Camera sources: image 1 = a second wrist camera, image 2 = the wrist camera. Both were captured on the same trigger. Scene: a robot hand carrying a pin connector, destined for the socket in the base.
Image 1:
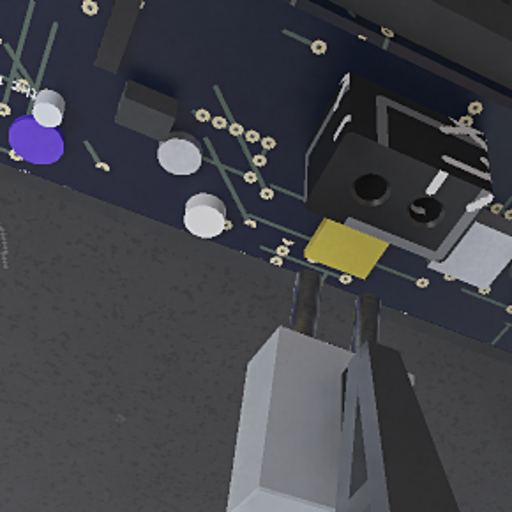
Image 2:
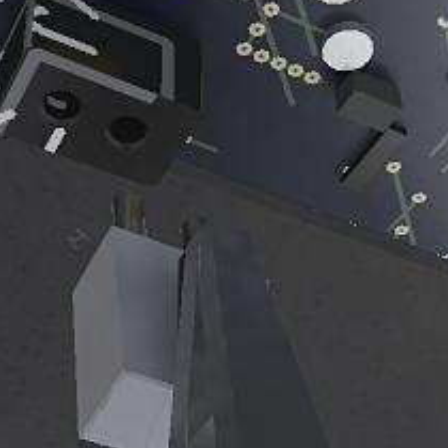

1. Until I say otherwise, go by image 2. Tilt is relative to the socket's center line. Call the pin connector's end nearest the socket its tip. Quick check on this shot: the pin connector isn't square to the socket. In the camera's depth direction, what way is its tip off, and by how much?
Away from the camera, 9°
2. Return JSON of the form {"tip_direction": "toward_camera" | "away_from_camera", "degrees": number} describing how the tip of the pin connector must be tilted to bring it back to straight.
{"tip_direction": "toward_camera", "degrees": 9}
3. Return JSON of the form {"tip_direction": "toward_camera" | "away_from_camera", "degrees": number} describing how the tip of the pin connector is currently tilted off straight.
{"tip_direction": "away_from_camera", "degrees": 9}
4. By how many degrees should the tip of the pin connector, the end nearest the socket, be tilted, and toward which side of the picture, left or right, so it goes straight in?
4° to the right
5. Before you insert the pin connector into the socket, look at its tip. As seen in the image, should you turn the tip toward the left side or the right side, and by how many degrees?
The right side, 4 degrees
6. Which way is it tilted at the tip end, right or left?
left
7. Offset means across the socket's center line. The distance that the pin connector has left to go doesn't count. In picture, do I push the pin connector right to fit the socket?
No
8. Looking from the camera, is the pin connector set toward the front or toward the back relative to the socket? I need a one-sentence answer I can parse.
It is set toward the front.
